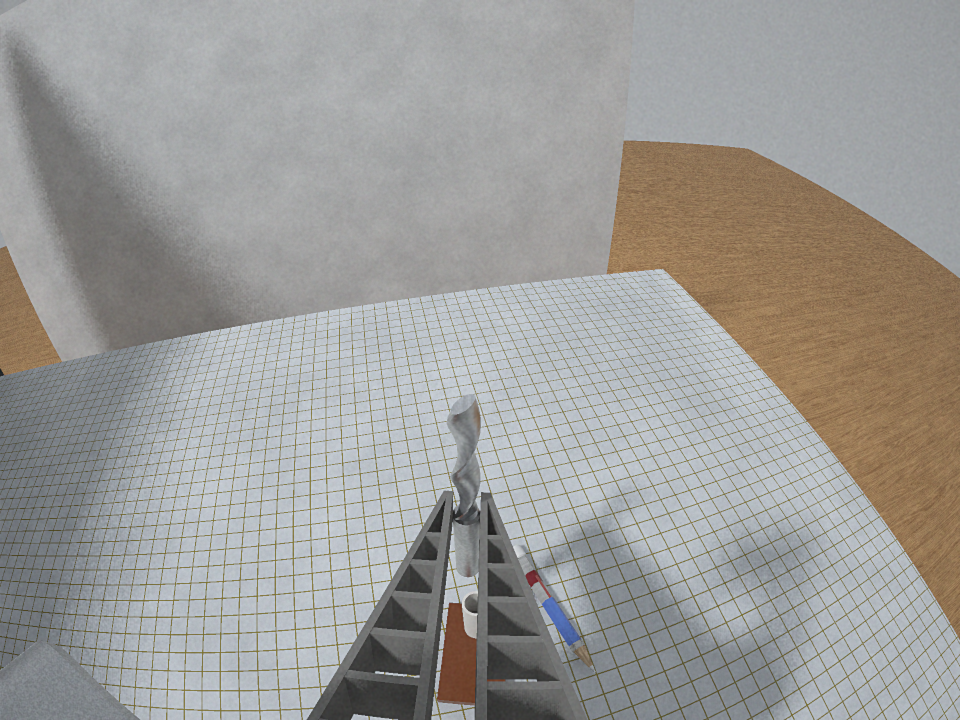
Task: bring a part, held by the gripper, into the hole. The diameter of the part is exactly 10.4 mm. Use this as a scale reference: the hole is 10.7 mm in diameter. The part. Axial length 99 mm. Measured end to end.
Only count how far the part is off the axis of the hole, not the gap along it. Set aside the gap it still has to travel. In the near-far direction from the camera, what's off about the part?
It's too far from the camera.
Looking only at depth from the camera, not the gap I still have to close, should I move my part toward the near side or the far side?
Toward the near side.
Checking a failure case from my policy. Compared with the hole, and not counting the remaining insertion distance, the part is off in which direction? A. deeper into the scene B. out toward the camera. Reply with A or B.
A
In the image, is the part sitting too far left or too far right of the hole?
Left
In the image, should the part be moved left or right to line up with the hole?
Right
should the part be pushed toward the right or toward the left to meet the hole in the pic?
toward the right
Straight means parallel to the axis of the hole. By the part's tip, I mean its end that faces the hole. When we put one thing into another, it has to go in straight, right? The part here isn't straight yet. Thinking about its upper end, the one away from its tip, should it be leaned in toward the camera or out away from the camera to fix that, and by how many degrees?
In toward the camera, 2 degrees.
